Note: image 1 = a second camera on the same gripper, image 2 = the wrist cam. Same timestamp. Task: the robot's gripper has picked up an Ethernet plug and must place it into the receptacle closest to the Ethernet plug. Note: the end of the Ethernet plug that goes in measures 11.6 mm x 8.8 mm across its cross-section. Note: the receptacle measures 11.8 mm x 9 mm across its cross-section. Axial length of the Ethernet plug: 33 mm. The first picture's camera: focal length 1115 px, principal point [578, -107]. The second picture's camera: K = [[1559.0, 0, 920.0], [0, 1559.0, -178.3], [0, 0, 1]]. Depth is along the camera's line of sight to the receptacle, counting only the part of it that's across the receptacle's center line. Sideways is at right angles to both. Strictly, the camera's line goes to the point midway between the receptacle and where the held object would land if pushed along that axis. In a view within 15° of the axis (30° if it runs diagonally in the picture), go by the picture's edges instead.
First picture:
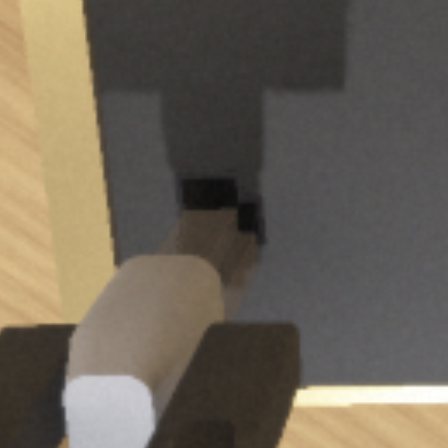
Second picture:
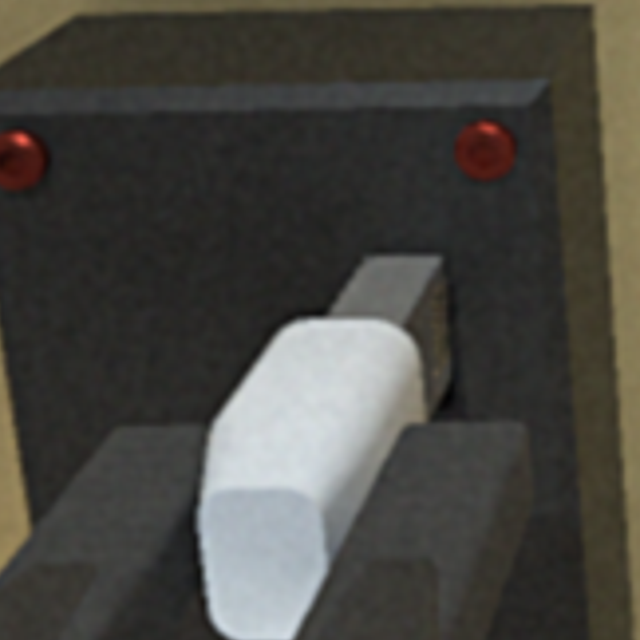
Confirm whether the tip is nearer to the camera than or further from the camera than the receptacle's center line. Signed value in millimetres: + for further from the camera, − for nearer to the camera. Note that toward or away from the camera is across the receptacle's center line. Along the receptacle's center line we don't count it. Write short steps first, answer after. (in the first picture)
The first picture: tip at [214, 250], receptacle at [212, 221]
The second picture: tip at [410, 315], receptacle at [414, 353]
Let g be the gap along the axis, d the offset away from the first picture's camera, and s the offset to the right in the first picture
s ≈ 2.0 mm
In the first picture it looks 2.9 mm out along the axis: 0.56 g + 0.83 d - 0.01 s = 2.9
In the second picture it looks -2.7 mm out along the axis: 0.57 g - 0.82 d - 0.02 s = -2.7
Solving: g = 0.2 mm, d = 3.4 mm
=> 3.4
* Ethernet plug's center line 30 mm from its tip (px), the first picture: [121, 412]
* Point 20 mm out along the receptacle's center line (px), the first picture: [154, 317]
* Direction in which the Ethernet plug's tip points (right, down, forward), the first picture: [-0.01, -0.23, 0.97]
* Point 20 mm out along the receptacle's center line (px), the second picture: [336, 495]
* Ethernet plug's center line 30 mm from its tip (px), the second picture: [280, 540]
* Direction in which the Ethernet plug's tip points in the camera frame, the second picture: [-0.01, -0.23, 0.97]
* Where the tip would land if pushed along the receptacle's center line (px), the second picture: [411, 313]
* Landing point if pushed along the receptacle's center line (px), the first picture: [215, 249]
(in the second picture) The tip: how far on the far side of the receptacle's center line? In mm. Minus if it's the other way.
-3.4
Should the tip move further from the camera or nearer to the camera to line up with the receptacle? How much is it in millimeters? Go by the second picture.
Further, 3.4 mm
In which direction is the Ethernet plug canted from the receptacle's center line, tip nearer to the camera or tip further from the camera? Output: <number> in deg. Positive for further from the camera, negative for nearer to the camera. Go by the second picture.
0
